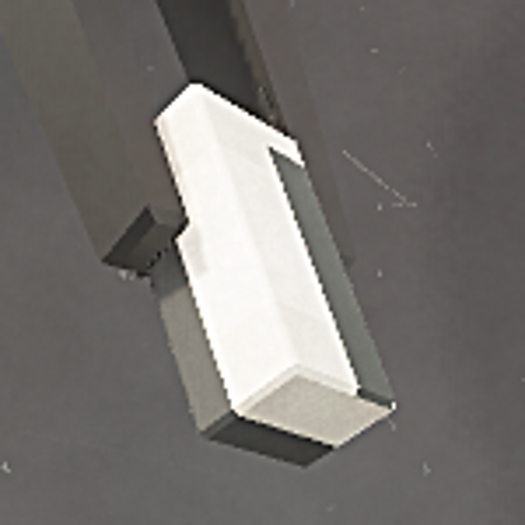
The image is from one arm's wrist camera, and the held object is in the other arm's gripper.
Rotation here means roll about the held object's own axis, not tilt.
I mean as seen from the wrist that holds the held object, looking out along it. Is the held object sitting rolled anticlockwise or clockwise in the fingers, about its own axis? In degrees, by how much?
anticlockwise, 10°

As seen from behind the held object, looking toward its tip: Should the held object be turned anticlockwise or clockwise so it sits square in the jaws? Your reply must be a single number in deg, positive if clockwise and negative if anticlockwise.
10

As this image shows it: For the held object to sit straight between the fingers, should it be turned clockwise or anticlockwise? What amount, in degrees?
anticlockwise, 10°

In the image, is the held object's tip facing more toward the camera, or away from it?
toward

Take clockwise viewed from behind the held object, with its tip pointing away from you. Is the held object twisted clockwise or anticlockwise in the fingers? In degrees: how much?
anticlockwise, 10°
